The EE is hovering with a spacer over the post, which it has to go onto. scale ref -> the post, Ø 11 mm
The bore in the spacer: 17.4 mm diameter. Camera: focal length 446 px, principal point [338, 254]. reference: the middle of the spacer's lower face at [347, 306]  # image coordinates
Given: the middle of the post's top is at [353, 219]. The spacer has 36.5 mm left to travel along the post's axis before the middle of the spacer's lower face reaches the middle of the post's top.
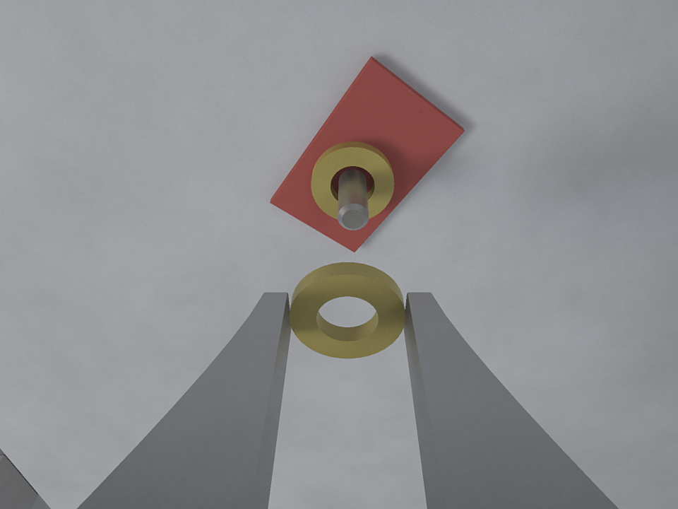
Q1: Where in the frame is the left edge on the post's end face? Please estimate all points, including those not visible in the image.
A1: [341, 219]

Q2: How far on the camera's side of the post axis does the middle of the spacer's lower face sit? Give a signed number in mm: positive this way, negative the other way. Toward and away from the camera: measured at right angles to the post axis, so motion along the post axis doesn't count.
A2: -7

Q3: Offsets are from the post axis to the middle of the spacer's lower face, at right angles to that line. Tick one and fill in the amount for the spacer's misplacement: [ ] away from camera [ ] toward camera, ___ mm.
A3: Away from camera, 7 mm

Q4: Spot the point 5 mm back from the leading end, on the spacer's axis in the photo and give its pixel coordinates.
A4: [347, 318]

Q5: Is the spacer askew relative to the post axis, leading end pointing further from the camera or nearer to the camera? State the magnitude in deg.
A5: 0°

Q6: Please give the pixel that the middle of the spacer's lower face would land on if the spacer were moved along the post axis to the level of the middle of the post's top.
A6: [347, 236]

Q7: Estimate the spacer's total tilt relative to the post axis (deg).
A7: 0°
